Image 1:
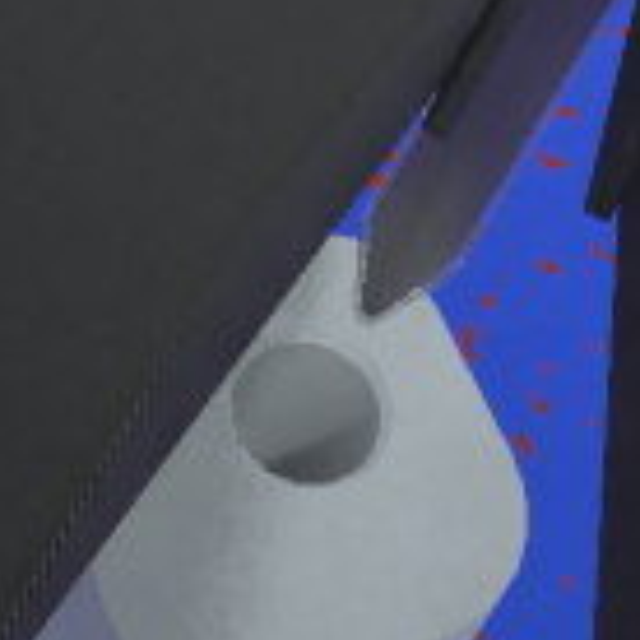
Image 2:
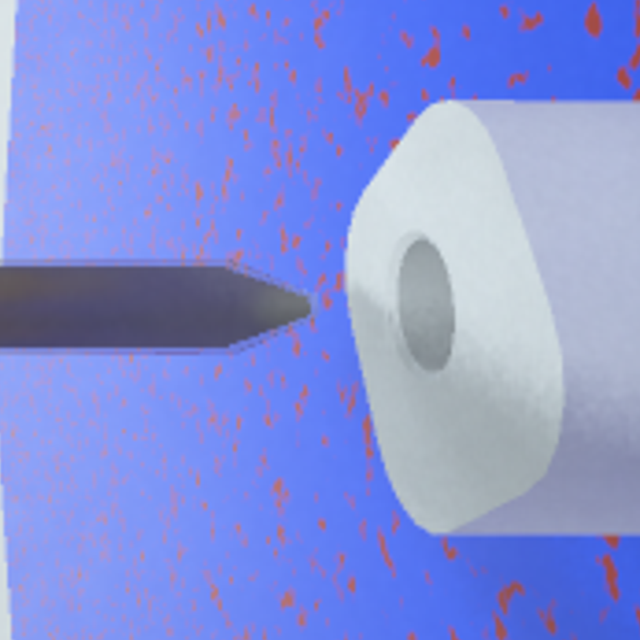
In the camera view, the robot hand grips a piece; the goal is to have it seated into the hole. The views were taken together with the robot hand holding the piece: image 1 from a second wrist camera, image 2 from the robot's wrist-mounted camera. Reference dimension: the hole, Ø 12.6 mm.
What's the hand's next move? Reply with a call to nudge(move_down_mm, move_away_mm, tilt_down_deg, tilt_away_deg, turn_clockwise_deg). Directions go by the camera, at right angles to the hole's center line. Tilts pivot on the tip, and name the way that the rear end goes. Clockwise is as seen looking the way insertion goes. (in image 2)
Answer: nudge(-0.2, 0.5, 0, 0, 0)
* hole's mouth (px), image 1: (312, 403)
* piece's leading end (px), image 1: (366, 314)
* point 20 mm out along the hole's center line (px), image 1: (425, 216)
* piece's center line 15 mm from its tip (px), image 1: (453, 169)
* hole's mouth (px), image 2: (418, 304)
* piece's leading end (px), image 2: (315, 306)
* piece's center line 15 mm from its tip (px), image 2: (157, 306)
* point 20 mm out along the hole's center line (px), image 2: (210, 303)
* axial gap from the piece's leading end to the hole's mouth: 10.1 mm
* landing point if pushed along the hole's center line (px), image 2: (420, 306)
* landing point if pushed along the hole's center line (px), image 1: (309, 408)
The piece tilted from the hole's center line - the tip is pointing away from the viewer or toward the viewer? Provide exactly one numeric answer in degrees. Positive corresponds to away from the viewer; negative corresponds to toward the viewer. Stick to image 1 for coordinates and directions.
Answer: 0
